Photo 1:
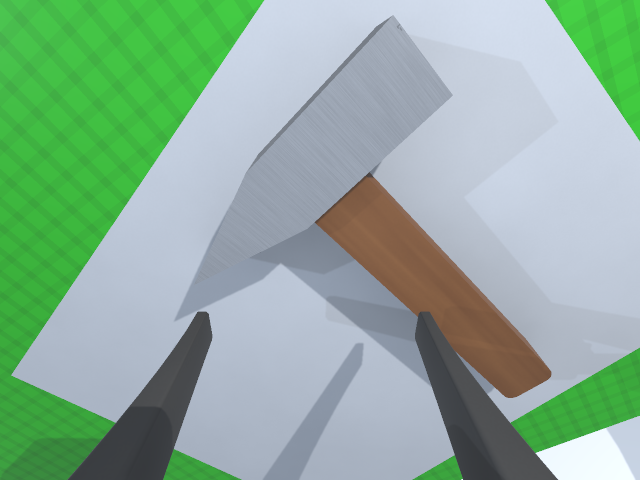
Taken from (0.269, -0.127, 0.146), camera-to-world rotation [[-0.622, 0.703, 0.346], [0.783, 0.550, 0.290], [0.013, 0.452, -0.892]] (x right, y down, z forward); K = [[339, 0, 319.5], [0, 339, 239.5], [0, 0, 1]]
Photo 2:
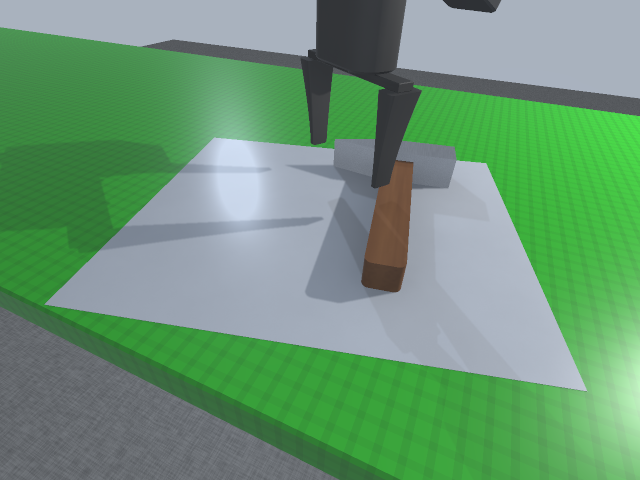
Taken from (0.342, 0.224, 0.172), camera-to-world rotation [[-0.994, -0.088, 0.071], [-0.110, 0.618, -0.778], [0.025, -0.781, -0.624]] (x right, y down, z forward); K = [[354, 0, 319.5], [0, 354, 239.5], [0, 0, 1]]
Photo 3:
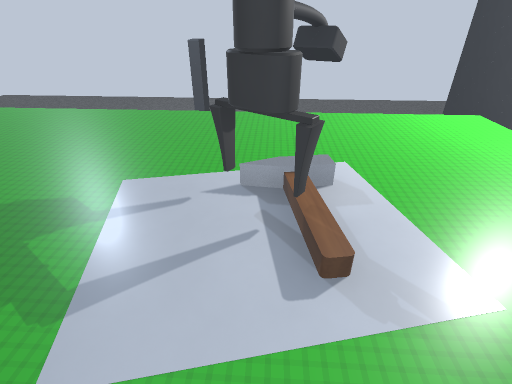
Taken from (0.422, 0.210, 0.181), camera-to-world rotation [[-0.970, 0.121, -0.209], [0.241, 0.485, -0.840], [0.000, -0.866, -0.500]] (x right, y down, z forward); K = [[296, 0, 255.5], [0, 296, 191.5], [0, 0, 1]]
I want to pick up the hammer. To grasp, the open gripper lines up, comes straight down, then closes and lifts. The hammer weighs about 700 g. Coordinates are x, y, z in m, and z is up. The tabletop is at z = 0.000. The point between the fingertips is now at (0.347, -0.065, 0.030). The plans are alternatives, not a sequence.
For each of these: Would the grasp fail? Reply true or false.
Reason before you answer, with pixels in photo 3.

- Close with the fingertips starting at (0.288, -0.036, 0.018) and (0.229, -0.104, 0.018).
Open fingertips: (322, 197) and (341, 165)
Their height above the table: 0.018 m
Way in: a finger hits the hammer at (316, 192).
Answer: true

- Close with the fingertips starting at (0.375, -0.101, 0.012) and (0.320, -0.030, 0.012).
Open fingertips: (231, 183) and (296, 208)
Their height above the table: 0.012 m
Way in: a finger hits the hammer at (302, 199).
Answer: true
